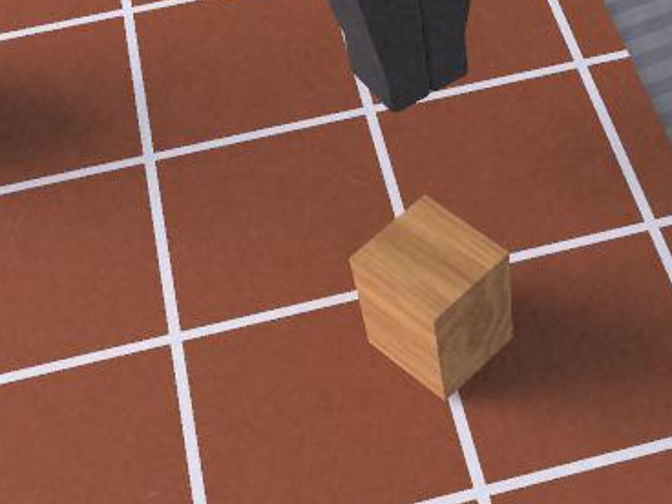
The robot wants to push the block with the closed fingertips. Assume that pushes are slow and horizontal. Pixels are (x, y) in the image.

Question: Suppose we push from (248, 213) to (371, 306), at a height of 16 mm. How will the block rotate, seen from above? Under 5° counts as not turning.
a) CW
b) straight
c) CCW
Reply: c
